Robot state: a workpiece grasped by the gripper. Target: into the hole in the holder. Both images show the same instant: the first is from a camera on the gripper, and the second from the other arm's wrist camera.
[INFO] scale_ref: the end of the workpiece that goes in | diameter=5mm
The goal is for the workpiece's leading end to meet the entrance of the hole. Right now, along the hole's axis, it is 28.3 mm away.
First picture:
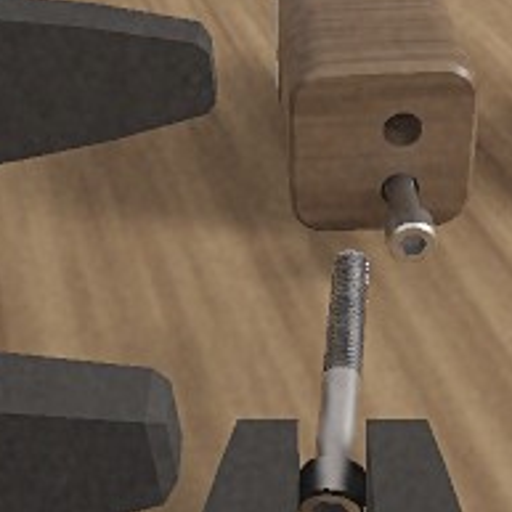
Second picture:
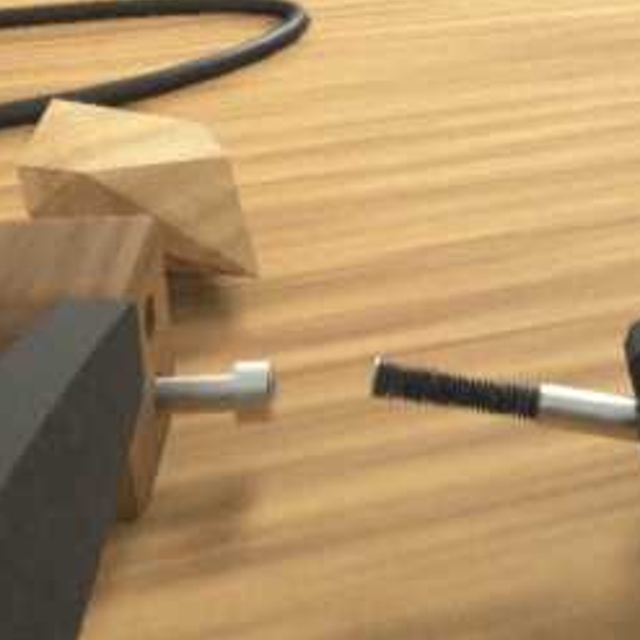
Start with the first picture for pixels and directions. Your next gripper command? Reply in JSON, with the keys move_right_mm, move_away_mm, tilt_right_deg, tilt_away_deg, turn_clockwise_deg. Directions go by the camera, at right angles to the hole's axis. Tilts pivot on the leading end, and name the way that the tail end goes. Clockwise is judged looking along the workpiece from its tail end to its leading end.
{"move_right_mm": 11.2, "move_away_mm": -1.2, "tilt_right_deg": 10, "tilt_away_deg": -6, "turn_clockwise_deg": 0}

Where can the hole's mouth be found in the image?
(402, 129)

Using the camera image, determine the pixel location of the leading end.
(351, 262)

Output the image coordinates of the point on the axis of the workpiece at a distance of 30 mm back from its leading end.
(335, 447)

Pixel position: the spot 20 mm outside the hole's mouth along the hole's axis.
(421, 203)

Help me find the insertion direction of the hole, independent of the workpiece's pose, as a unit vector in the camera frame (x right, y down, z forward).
[-0.08, -0.59, 0.80]

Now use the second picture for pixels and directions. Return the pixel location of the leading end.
(374, 378)

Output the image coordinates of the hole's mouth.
(149, 318)

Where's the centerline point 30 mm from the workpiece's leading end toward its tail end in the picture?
(623, 419)

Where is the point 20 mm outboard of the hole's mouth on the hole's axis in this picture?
(308, 311)

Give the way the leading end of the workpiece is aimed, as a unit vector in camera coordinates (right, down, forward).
[-0.99, -0.15, 0.06]

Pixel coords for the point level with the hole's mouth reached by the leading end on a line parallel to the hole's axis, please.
(136, 389)

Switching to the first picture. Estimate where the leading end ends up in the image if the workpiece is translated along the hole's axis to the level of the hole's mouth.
(334, 150)

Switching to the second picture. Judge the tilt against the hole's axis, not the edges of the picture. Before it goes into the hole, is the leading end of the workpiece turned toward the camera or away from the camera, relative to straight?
away

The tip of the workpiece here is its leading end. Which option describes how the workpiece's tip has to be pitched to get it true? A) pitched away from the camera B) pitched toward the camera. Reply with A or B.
B
